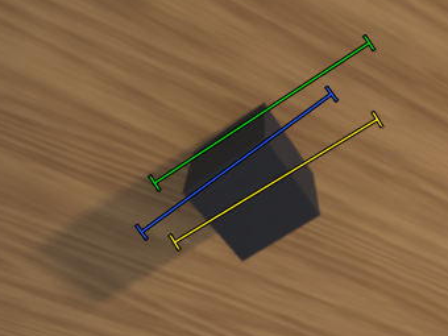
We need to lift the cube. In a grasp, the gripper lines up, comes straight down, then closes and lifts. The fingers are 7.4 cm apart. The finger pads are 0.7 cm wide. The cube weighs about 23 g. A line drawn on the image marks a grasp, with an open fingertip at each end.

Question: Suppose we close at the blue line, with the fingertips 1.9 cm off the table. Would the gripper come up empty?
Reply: No.
